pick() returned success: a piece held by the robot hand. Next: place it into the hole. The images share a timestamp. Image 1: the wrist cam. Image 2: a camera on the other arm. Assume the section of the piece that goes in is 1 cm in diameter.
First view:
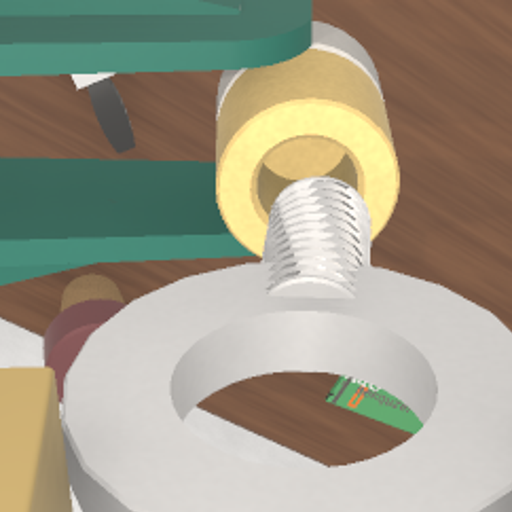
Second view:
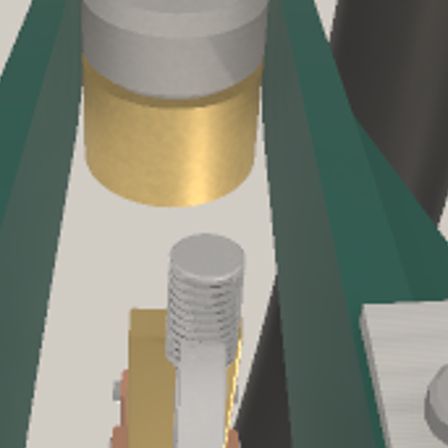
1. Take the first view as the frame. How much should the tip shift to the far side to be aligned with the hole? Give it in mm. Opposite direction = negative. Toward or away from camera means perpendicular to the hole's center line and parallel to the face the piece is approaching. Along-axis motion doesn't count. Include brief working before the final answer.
The first view: tip at [319, 221], hole at [307, 188]
The second view: tip at [207, 254], hole at [169, 154]
Let g be the gap along the axis, d the offset away from the first view's camera, and s the offset to the right in the first view
s ≈ 0.8 mm
In the first view it looks 3.1 mm out along the axis: 0.46 g + 0.89 d - 0.01 s = 3.1
In the second view it looks 13.1 mm out along the axis: 0.78 g - 0.07 d - 0.62 s = 13.1
Solving: g = 17.0 mm, d = -5.3 mm
Answer: 5.3
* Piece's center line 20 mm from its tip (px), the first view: [309, 338]
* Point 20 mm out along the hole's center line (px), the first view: [317, 285]
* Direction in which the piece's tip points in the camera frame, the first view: [0.10, -0.66, 0.75]
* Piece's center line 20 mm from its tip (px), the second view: [200, 360]
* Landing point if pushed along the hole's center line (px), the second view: [214, 154]
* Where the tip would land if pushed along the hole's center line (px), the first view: [310, 142]
